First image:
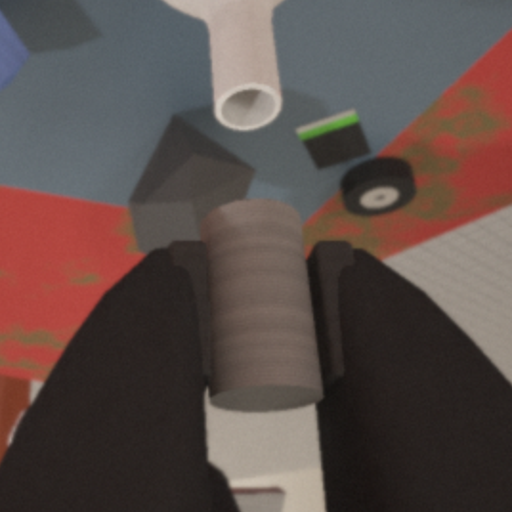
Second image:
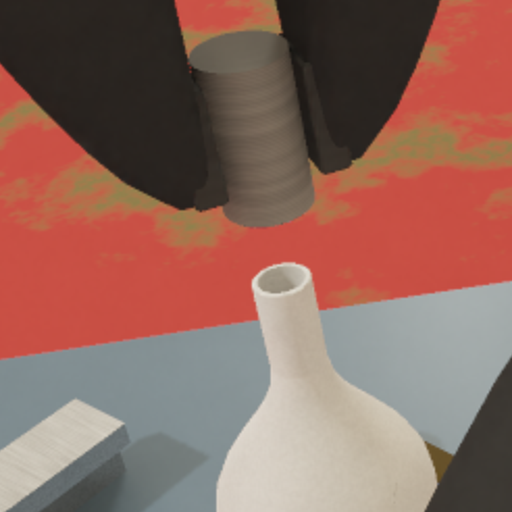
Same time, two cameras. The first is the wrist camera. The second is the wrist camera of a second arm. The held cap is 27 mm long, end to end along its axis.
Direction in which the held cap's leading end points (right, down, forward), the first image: [0.00, -0.91, 0.41]
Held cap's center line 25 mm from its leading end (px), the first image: x=264, y=385
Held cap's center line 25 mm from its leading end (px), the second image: x=240, y=63
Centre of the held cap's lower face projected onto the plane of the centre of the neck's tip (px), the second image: x=288, y=294
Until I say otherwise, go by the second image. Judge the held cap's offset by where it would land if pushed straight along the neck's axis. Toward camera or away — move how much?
5.1 mm away from the camera.
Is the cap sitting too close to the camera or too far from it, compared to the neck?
Too close
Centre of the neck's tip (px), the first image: x=248, y=108
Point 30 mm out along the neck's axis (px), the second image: x=248, y=125
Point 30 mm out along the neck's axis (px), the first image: x=265, y=280
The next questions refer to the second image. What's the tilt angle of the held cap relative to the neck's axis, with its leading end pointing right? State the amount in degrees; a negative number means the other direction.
0
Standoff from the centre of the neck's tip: 18.0 mm
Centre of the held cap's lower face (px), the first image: x=249, y=224
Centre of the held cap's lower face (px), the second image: x=269, y=203
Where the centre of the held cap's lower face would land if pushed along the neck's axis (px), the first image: x=241, y=130
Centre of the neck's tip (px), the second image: x=281, y=279
